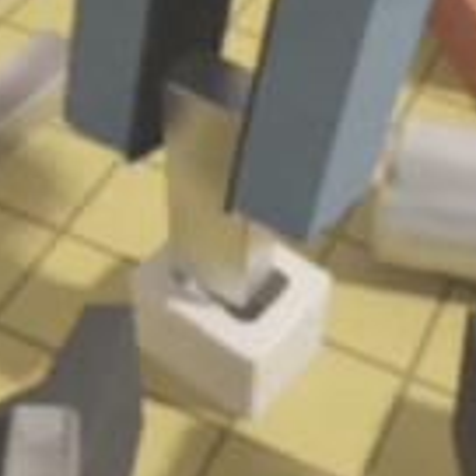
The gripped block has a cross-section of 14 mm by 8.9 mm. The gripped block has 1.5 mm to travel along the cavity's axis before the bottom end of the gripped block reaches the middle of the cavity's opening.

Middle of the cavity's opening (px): [230, 276]
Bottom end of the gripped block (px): [220, 270]
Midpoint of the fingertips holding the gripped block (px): [214, 165]
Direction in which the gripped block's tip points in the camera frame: [-0.04, 0.62, 0.79]
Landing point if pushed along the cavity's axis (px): [220, 275]
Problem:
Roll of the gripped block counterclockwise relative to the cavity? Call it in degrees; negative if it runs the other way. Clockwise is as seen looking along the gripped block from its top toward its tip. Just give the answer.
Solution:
5
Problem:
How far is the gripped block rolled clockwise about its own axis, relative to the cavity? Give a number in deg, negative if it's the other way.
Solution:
-5
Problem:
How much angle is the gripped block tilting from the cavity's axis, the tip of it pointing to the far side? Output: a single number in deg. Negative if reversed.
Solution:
0
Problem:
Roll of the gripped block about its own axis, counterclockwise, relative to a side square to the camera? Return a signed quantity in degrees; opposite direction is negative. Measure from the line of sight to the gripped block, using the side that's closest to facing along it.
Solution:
-33
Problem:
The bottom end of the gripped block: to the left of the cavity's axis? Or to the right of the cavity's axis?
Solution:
Left
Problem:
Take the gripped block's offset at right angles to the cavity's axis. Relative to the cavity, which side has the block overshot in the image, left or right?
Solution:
Left
